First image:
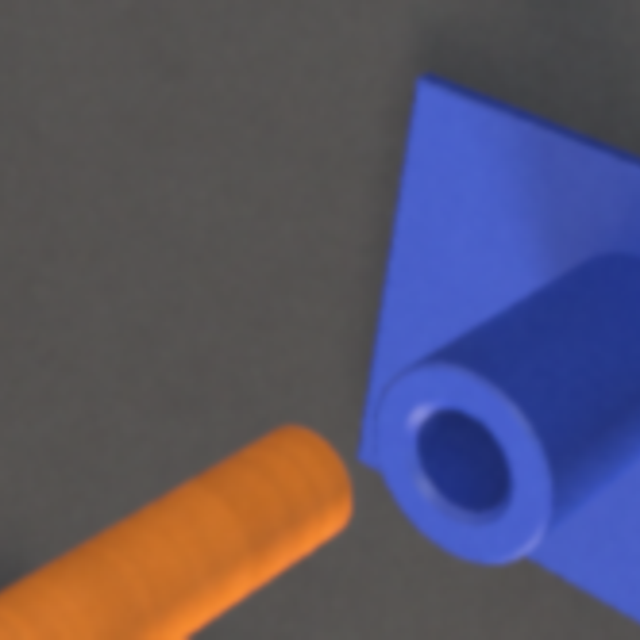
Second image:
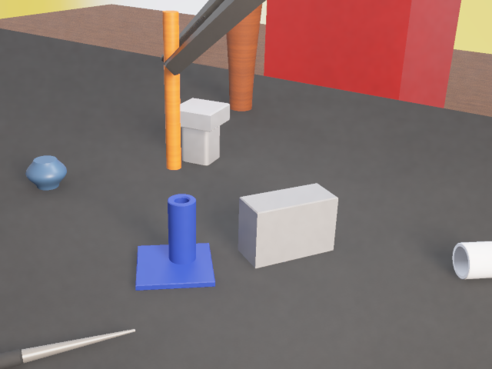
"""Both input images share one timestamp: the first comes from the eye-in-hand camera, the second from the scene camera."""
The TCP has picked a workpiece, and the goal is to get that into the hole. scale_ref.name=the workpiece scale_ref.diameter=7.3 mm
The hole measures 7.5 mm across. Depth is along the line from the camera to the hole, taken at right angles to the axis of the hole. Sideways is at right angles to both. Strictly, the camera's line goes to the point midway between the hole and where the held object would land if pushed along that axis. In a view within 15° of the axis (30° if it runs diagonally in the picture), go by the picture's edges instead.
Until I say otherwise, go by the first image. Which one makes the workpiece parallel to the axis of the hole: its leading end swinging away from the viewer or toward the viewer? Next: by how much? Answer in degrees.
0.0°
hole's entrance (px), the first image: [457, 463]
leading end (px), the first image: [305, 480]
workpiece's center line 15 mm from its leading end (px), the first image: [184, 557]
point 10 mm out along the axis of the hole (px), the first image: [392, 508]
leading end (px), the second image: [173, 167]
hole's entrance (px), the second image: [181, 199]
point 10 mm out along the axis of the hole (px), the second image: [181, 181]
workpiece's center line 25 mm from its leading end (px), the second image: [172, 119]
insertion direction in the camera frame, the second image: [-0.03, 0.92, 0.40]
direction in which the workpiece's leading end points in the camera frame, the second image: [-0.03, 0.92, 0.40]
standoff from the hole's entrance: 16.8 mm
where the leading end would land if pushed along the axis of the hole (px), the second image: [174, 197]
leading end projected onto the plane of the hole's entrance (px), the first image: [419, 407]
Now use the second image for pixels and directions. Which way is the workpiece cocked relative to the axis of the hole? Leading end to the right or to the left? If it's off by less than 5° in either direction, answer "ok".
ok
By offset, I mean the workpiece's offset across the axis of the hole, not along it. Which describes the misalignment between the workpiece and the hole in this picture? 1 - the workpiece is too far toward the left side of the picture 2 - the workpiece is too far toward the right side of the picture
1
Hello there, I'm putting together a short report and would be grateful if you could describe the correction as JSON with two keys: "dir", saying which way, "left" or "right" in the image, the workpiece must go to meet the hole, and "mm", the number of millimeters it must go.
{"dir": "right", "mm": 3.6}
